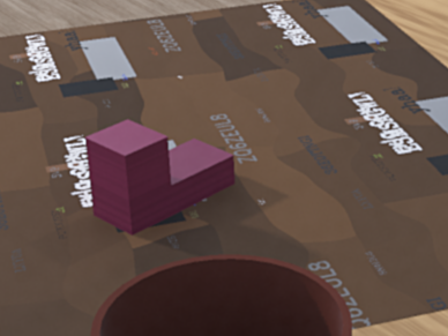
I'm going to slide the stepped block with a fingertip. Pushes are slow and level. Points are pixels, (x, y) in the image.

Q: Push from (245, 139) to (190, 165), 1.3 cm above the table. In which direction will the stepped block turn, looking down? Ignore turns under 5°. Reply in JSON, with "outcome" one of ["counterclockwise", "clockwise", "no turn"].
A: {"outcome": "no turn"}
